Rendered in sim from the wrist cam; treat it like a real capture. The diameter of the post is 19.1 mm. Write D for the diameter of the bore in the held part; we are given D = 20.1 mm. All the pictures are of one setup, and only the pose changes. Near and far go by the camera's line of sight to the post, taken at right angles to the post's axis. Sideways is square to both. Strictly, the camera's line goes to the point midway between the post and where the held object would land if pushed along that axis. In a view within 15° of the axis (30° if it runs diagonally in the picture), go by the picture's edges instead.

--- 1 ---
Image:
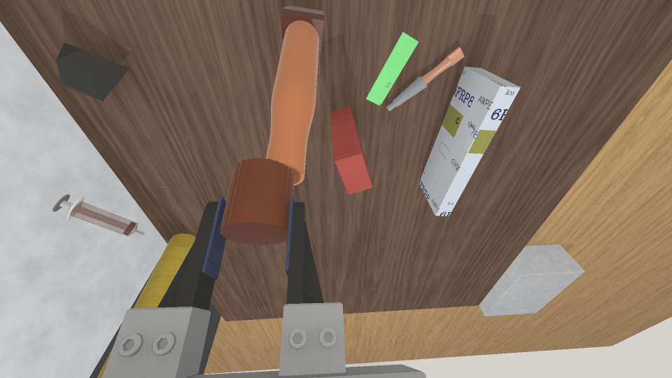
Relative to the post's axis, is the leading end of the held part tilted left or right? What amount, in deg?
Left, 2°
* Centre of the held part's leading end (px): (264, 175)
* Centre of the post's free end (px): (284, 176)
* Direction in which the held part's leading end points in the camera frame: [-0.03, -0.86, 0.51]

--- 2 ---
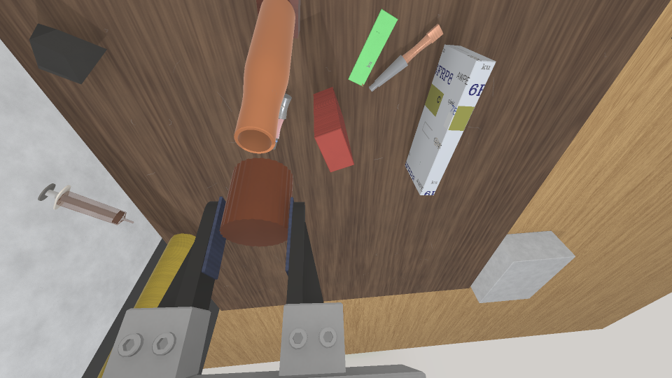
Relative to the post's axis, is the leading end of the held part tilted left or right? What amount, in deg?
0°
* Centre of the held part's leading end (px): (264, 176)
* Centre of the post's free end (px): (254, 141)
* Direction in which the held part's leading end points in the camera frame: [-0.06, -0.83, 0.56]

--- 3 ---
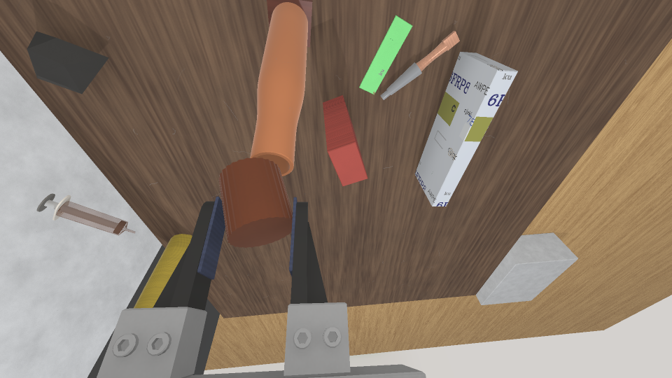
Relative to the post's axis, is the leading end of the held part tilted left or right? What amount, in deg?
Left, 17°
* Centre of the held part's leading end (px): (251, 176)
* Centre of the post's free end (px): (271, 165)
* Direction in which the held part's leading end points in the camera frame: [-0.34, -0.82, 0.46]

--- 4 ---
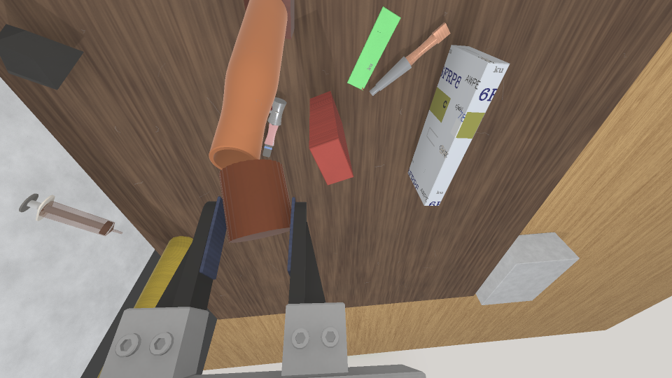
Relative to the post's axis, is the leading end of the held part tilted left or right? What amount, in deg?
Left, 18°
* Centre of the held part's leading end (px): (252, 171)
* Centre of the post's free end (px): (234, 161)
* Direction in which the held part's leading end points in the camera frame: [-0.24, -0.95, 0.21]

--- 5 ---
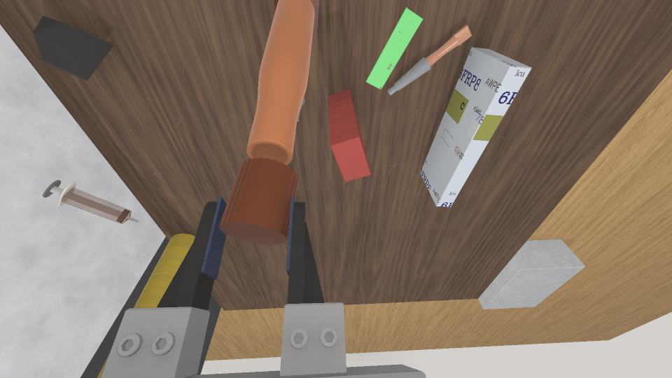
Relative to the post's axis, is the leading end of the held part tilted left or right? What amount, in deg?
Right, 4°
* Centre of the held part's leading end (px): (270, 175)
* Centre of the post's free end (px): (269, 155)
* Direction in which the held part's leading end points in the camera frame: [0.09, -0.87, 0.49]

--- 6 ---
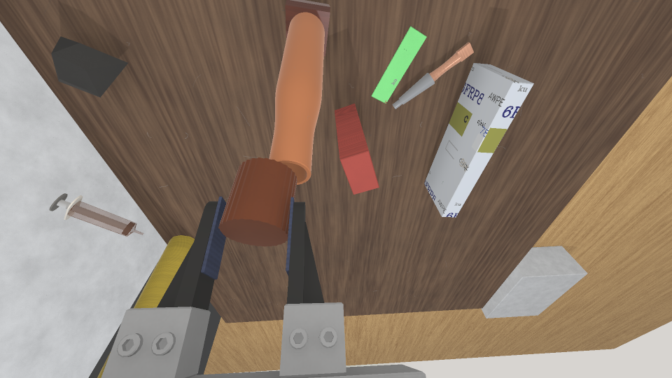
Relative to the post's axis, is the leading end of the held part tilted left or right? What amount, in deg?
Right, 3°
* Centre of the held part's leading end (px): (268, 176)
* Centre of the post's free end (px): (289, 173)
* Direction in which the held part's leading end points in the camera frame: [0.04, -0.83, 0.56]

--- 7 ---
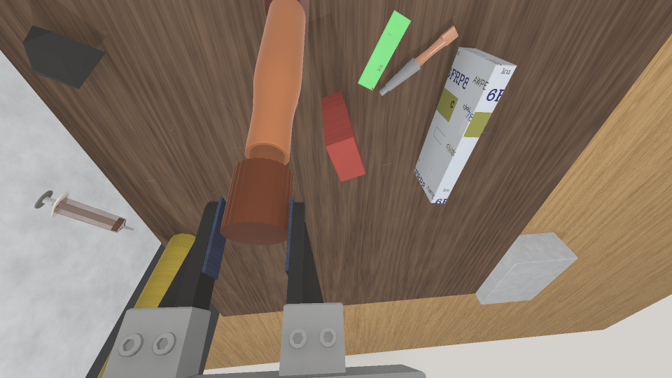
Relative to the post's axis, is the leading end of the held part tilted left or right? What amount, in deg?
0°
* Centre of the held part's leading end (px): (264, 175)
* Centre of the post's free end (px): (267, 156)
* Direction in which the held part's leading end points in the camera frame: [-0.03, -0.86, 0.51]

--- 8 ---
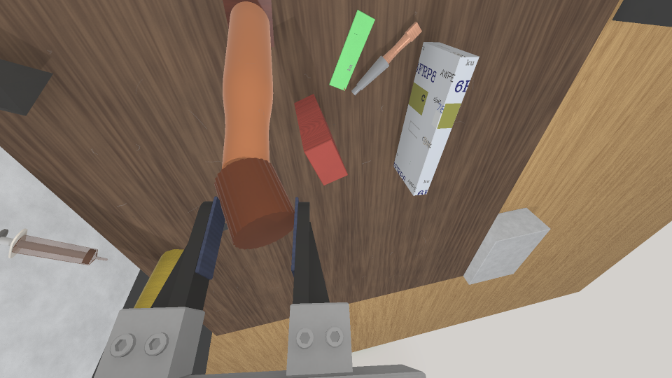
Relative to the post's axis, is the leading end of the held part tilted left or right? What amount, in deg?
Left, 17°
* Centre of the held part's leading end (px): (246, 178)
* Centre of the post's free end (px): (246, 171)
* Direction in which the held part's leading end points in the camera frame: [-0.47, -0.76, 0.45]
